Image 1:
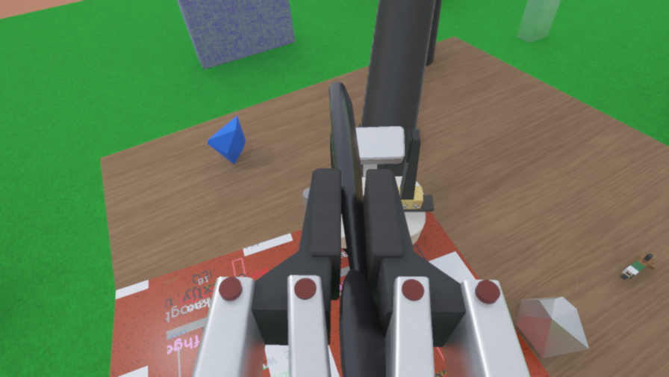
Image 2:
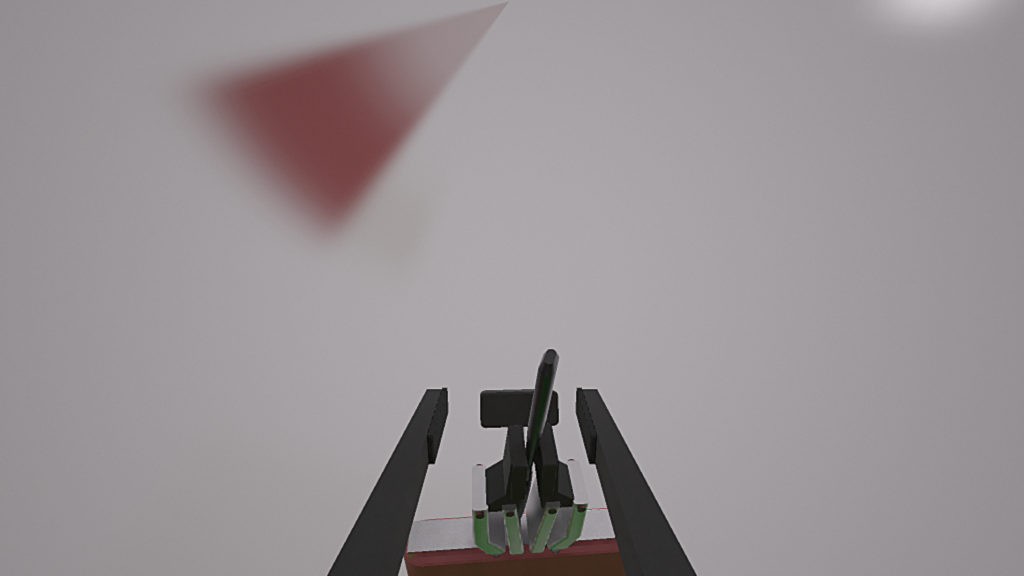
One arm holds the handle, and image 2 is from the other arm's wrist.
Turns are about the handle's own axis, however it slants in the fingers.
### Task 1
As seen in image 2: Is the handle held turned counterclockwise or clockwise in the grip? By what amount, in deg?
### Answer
clockwise, 23°
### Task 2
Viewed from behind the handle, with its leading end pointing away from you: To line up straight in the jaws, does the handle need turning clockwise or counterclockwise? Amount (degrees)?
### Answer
clockwise, 23°
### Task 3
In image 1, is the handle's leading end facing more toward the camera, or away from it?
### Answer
away
